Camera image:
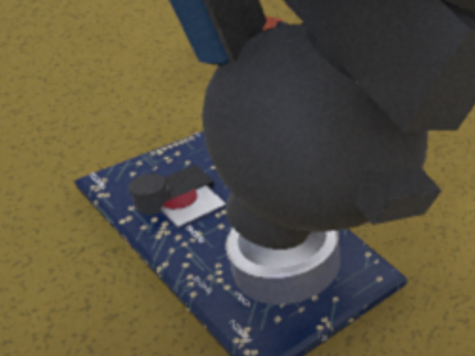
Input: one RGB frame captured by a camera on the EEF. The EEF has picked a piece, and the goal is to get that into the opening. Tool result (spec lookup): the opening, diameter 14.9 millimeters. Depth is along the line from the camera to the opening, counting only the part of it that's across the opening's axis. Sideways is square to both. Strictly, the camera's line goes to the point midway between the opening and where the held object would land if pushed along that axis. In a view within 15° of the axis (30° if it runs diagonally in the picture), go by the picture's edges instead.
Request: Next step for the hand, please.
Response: Tilt the piece's top 30° left, pivoting on its tip. Move the piece 2.0 mm right and 5.6 mm to the far side. Then push it straight in.
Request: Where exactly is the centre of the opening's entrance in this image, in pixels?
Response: (283, 236)
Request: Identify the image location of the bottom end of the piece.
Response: (267, 221)
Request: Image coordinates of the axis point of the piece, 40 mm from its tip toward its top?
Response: (388, 19)
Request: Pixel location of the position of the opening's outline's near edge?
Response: (289, 266)
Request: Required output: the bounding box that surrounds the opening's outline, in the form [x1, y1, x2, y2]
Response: [237, 207, 326, 267]
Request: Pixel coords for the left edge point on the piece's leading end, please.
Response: (226, 213)
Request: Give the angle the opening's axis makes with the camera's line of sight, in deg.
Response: 45°
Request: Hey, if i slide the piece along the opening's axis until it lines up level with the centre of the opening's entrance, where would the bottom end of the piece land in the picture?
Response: (275, 261)
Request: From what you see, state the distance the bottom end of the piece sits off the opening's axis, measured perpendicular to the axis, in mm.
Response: 5.9 mm
